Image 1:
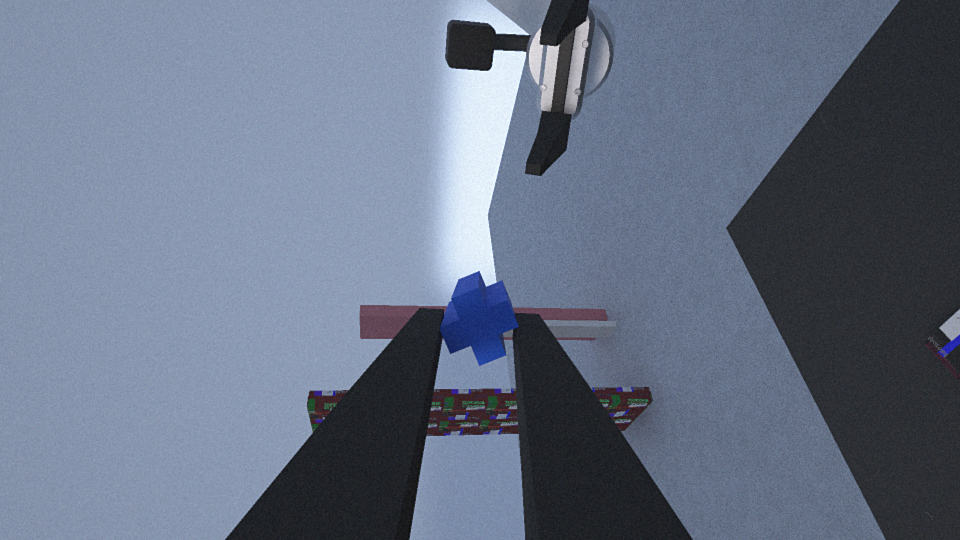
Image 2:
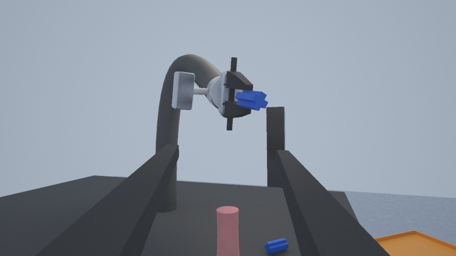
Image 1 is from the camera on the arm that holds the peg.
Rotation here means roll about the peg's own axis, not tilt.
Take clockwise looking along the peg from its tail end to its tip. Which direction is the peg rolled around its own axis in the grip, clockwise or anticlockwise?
anticlockwise
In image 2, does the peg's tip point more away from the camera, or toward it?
toward
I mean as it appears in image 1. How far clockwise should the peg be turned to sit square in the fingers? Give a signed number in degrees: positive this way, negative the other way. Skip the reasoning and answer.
+25
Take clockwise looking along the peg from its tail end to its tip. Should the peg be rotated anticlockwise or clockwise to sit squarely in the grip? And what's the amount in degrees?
25° clockwise
